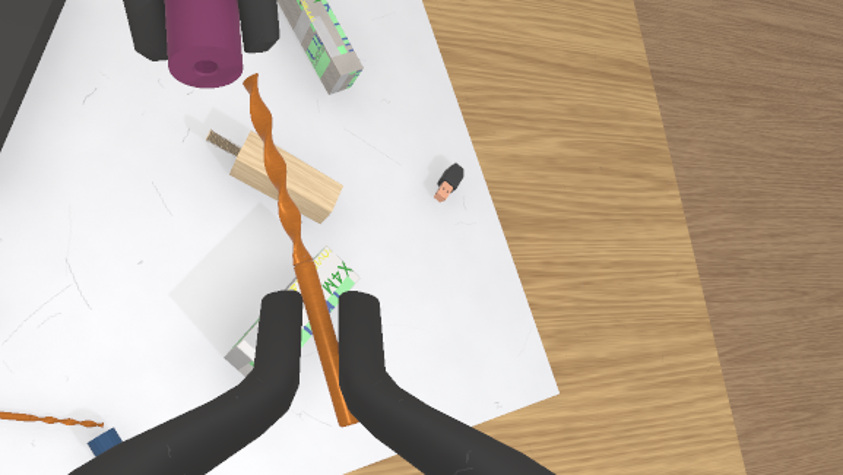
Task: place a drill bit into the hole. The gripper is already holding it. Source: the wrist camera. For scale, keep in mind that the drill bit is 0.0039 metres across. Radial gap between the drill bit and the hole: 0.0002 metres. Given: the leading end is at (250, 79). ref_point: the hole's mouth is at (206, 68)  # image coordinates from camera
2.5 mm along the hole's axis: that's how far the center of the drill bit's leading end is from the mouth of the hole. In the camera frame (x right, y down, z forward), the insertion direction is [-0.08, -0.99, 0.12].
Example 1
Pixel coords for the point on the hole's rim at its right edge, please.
(217, 68)
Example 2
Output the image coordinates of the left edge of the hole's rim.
(194, 68)
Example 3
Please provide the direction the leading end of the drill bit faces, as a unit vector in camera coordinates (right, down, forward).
[-0.27, -0.96, 0.11]
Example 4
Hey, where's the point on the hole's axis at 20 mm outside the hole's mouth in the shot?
(212, 171)
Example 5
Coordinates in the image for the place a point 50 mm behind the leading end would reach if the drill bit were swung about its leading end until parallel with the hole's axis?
(270, 346)
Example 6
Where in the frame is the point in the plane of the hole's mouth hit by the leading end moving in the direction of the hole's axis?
(249, 66)
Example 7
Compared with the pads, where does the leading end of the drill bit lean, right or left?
Left
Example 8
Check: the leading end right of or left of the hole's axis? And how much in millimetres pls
Right, 8.0 mm
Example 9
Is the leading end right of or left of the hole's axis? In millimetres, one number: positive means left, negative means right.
-8.0
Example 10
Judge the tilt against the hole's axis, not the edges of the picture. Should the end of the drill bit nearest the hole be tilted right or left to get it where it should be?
right
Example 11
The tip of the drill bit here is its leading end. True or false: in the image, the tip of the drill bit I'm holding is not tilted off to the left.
False
